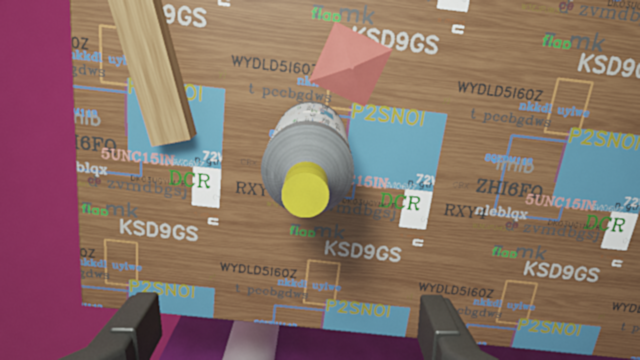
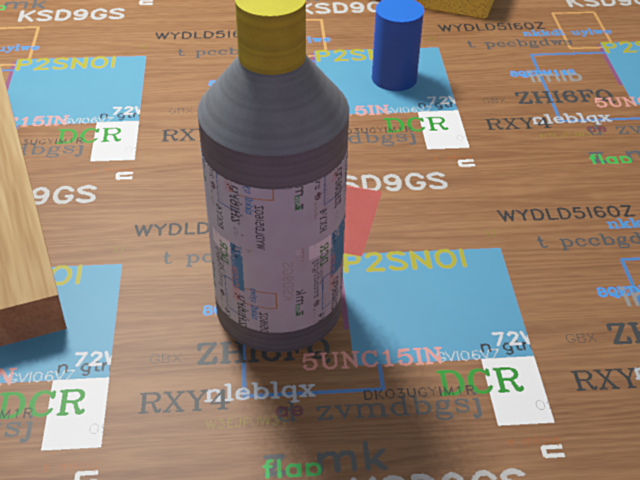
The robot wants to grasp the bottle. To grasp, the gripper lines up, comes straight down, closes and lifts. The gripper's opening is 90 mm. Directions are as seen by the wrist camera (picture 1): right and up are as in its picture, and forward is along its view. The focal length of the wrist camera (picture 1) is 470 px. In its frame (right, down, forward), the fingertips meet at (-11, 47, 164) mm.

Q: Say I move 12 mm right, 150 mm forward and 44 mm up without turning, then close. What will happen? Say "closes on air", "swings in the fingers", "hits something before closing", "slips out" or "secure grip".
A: secure grip
